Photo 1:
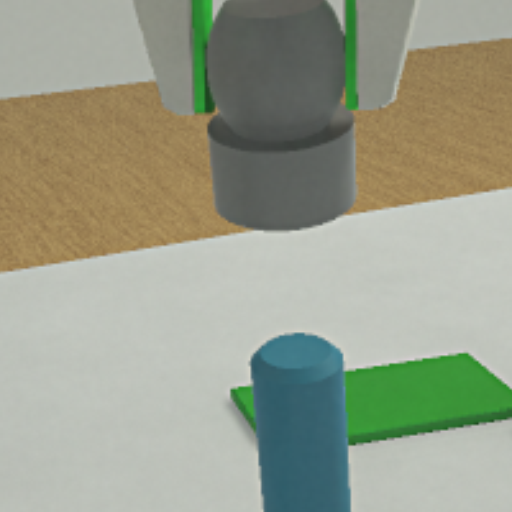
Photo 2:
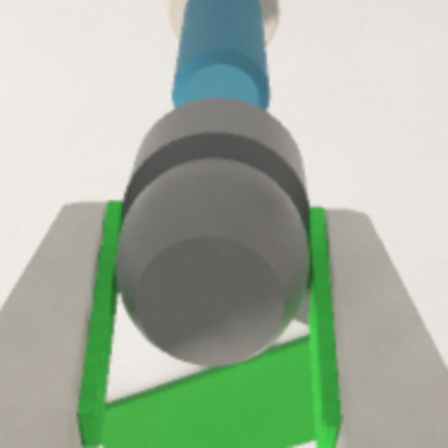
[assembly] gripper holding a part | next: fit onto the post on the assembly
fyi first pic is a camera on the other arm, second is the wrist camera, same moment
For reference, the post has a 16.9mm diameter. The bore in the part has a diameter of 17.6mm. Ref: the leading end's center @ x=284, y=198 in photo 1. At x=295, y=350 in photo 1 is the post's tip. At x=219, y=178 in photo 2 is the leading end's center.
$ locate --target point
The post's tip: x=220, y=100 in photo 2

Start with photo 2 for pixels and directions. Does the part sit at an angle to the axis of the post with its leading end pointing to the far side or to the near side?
Far side
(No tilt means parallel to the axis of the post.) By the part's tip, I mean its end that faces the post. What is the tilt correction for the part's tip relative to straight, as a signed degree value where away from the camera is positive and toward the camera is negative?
-4.2°
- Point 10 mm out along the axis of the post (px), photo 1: x=292, y=301
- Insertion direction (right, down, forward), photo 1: [0.11, 0.90, 0.41]
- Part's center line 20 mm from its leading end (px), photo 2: x=214, y=243
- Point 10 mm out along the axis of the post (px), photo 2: x=220, y=124
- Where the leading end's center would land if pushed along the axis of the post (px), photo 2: x=221, y=99
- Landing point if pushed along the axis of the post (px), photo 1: x=295, y=351
